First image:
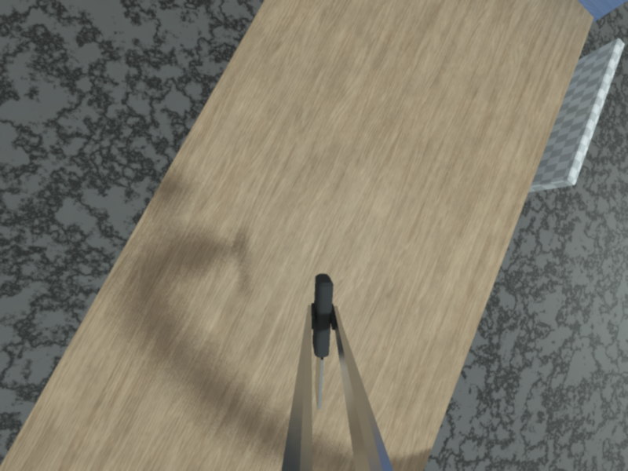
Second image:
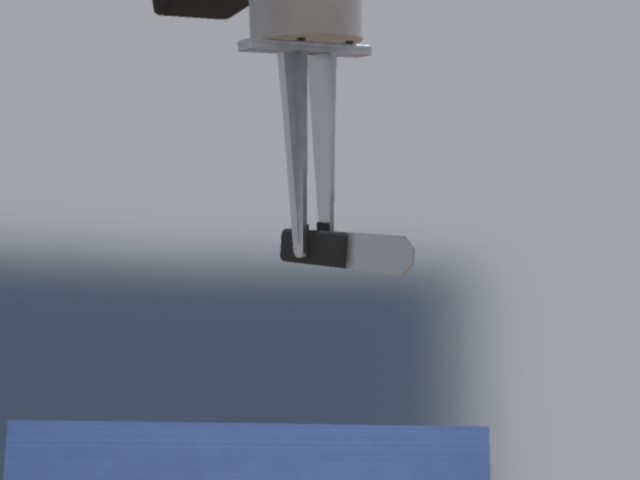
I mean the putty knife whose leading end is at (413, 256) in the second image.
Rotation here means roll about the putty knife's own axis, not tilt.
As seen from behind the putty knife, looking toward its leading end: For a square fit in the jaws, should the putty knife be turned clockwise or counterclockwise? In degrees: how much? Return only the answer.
Clockwise, 7°
